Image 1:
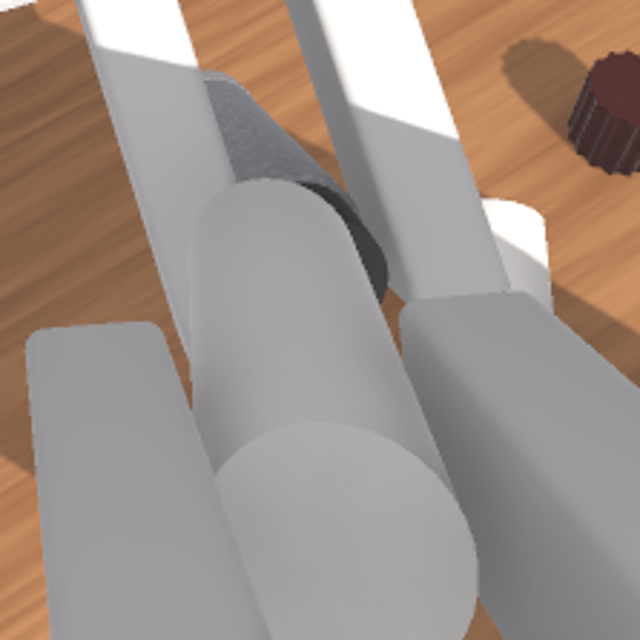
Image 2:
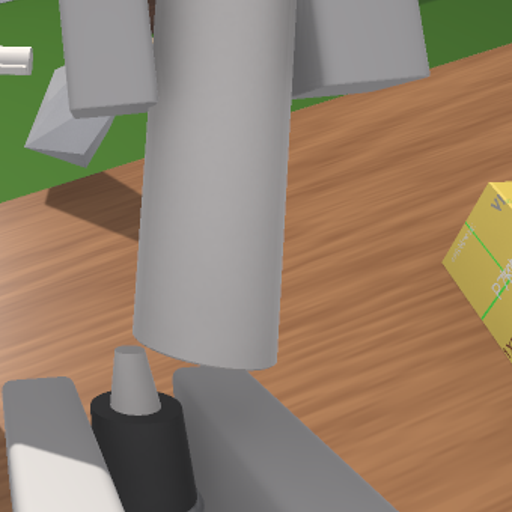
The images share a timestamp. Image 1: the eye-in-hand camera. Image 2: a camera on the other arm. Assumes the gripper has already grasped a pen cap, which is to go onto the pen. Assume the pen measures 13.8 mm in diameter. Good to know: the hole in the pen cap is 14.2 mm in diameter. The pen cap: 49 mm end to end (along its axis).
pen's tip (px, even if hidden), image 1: (355, 303)
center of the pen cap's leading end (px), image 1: (271, 259)
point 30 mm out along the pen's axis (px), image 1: (477, 459)
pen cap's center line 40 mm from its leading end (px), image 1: (317, 480)
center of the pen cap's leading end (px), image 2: (201, 346)
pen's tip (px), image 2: (129, 349)
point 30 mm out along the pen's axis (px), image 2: (108, 138)
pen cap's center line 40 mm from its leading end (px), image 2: (220, 40)
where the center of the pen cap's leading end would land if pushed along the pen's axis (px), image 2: (203, 363)
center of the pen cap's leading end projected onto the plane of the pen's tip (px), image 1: (266, 252)
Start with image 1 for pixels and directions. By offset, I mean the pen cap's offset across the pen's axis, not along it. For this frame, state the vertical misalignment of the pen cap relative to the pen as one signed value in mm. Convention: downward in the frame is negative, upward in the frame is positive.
+5 mm
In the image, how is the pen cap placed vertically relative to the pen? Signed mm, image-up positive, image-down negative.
+5 mm
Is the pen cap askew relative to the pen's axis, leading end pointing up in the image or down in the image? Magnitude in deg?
up, 1°
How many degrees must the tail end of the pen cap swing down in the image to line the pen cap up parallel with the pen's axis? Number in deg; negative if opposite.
-1
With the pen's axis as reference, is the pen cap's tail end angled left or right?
left
